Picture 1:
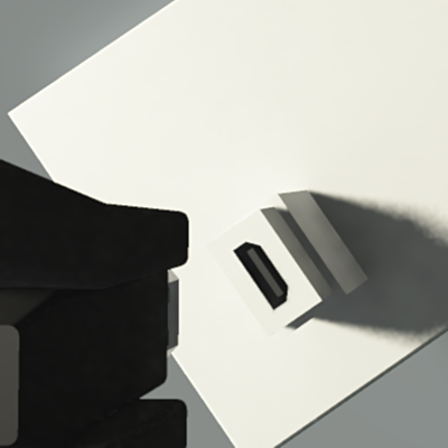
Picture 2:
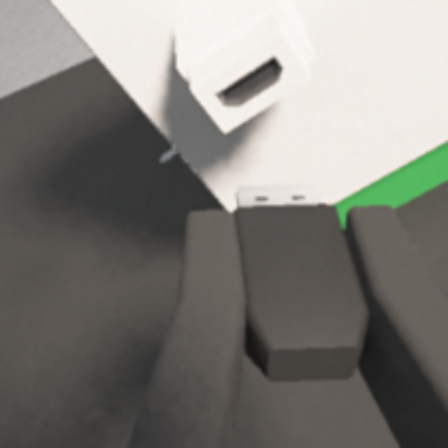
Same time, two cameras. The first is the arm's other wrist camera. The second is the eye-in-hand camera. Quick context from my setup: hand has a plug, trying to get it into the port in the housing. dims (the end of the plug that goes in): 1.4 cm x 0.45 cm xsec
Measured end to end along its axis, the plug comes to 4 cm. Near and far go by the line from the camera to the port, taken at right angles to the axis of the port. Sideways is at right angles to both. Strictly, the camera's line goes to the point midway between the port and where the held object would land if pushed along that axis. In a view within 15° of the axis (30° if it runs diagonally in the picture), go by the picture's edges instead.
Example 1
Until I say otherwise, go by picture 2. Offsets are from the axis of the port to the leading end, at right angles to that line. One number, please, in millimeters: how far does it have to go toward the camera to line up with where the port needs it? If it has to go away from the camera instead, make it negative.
-0.9 mm
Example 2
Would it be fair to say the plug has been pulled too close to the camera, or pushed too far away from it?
pulled
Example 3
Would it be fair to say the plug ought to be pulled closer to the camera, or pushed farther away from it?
pushed
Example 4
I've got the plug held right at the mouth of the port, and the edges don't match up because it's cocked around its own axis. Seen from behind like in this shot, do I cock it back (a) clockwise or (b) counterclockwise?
b
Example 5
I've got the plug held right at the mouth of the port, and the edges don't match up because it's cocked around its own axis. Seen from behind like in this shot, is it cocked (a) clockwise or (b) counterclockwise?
a
